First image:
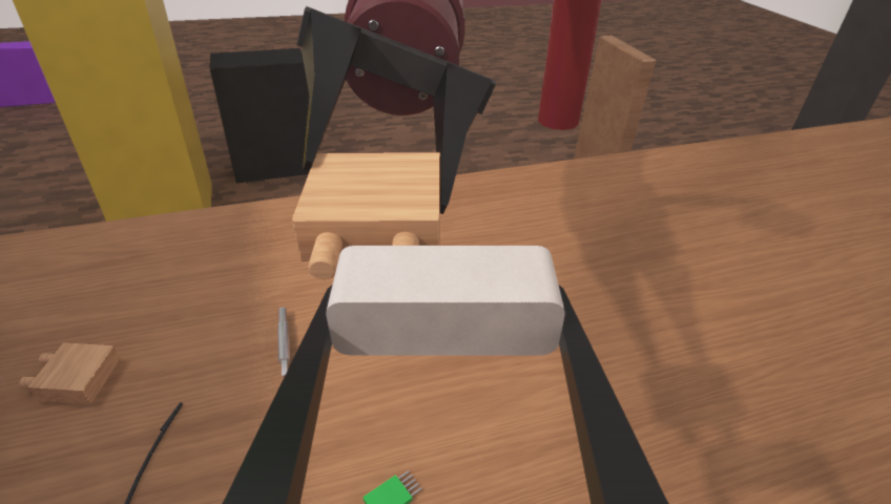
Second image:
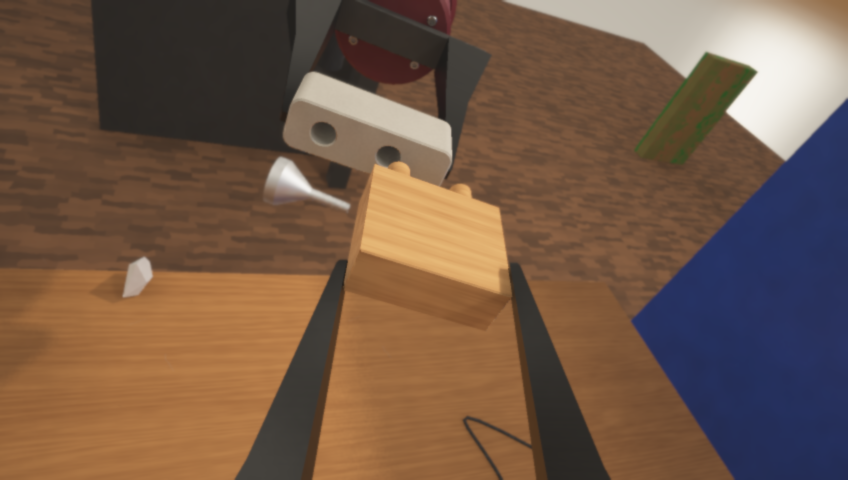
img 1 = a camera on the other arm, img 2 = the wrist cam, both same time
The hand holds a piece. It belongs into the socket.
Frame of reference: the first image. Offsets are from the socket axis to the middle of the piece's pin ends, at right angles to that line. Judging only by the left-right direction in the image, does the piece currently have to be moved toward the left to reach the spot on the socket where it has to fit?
No
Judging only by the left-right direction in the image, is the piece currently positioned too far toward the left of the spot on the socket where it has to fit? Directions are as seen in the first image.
Yes
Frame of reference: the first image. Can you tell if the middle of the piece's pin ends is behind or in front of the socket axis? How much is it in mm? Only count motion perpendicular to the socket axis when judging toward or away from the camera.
4.4 mm behind
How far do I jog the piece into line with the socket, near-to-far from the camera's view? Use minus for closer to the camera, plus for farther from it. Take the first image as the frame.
-4.4 mm
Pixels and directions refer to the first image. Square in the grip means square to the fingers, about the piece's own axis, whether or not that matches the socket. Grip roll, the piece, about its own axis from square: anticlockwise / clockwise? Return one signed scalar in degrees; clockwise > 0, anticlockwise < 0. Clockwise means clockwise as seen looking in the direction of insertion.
22
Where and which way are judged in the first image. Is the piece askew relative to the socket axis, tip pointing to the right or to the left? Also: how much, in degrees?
0°
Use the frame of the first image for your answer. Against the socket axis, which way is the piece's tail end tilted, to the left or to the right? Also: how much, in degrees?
0°
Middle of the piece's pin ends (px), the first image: (362, 270)
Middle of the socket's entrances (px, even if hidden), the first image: (461, 271)
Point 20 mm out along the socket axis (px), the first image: (459, 226)
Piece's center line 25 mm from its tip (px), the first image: (372, 217)
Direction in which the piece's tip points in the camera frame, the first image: [0.00, 0.63, -0.78]
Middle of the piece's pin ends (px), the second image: (429, 181)
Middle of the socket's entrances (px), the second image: (356, 145)
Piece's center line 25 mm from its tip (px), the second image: (428, 228)
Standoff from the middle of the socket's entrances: 2.7 mm
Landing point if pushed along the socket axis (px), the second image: (429, 177)
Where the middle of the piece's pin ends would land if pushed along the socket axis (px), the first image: (361, 277)
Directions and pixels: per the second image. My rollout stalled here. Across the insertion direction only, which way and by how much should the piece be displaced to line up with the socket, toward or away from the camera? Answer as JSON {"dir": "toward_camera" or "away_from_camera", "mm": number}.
{"dir": "toward_camera", "mm": 8.1}
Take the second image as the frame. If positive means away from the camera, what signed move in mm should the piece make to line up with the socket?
-8.1 mm
